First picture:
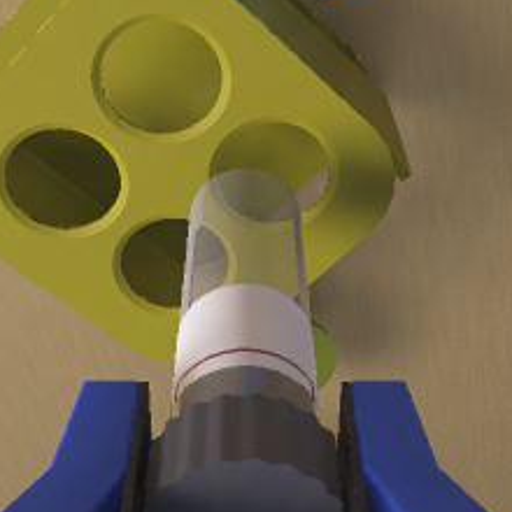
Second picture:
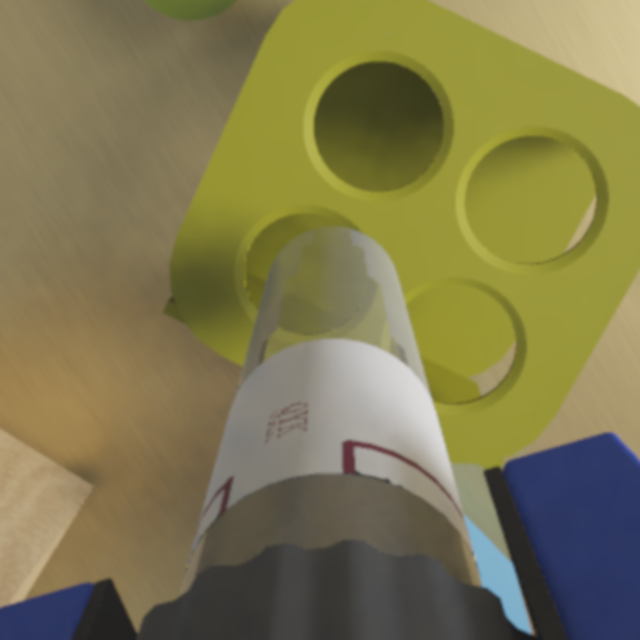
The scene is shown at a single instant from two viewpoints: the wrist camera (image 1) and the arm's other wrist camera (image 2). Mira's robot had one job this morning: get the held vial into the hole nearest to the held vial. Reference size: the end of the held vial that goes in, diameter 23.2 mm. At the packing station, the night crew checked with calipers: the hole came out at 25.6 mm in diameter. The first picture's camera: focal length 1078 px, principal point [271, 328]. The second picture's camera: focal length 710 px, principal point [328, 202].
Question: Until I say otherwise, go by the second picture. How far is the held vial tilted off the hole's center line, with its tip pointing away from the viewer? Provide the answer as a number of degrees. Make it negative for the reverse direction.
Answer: -3
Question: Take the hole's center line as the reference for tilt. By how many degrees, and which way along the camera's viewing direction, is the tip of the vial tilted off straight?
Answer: 3° toward the camera
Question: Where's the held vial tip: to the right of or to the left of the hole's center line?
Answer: right
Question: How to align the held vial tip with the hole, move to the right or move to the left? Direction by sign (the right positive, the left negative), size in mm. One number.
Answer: -5.6
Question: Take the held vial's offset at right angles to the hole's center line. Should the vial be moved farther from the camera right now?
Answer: Yes
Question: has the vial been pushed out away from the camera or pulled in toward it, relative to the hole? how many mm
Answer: pulled in toward the camera, 4.2 mm
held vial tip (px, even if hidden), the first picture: [245, 217]
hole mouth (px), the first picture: [273, 176]
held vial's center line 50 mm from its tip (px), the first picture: [245, 347]
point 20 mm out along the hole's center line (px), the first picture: [279, 223]
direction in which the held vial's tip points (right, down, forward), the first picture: [-0.02, -0.53, 0.85]
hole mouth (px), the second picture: [305, 276]
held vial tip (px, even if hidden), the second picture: [332, 288]
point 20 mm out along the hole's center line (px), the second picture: [293, 305]
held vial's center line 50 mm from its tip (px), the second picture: [332, 445]
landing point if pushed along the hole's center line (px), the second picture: [338, 265]
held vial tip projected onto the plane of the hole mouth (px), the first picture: [242, 177]
